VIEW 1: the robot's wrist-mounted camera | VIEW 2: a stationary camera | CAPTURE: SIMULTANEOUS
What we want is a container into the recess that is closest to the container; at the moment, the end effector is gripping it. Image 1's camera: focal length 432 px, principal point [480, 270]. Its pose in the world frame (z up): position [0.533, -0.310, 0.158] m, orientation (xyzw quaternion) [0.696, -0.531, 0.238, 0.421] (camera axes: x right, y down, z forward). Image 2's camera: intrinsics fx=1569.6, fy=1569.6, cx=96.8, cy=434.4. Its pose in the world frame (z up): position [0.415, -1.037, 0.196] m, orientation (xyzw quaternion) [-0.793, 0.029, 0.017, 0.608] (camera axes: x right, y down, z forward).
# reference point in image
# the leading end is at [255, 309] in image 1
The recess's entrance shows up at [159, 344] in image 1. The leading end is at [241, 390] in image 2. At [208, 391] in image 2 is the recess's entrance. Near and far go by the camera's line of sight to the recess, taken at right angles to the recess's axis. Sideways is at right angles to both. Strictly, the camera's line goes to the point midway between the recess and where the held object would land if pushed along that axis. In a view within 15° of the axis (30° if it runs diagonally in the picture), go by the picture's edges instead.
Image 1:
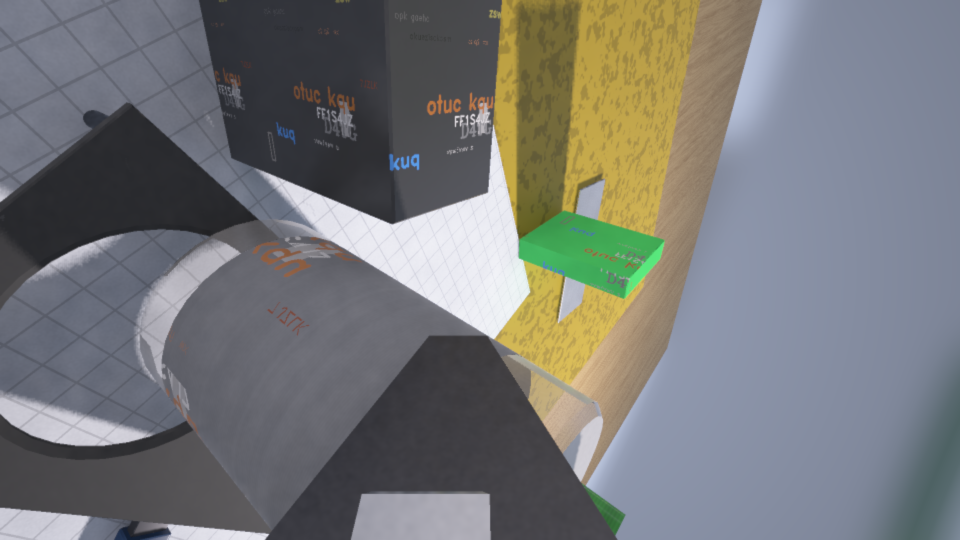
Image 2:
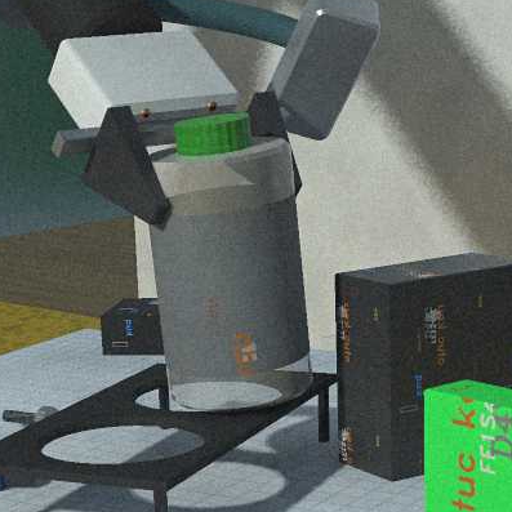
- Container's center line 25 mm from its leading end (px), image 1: [301, 349]
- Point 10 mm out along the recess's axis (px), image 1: [173, 359]
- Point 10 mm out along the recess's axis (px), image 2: [207, 369]
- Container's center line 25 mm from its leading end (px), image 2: [235, 334]
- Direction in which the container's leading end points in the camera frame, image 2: [0.13, 0.94, 0.30]
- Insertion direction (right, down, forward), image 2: [0.06, 0.96, 0.26]
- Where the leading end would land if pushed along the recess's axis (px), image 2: [241, 401]
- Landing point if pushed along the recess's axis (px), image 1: [248, 304]

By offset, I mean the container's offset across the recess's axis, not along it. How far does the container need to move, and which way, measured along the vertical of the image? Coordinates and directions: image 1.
23.5 mm toward the bottom

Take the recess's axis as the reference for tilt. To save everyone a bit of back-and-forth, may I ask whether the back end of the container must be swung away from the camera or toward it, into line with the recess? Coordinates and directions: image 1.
Toward

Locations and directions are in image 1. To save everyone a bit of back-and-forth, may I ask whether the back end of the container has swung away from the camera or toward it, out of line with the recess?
Away

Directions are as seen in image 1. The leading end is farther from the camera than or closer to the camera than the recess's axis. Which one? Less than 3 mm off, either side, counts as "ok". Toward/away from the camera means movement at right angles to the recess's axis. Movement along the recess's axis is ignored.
Farther

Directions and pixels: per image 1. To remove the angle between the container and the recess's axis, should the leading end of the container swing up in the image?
No

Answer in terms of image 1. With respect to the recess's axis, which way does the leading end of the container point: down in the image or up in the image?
Up

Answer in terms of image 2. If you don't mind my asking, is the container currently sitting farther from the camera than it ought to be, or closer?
closer
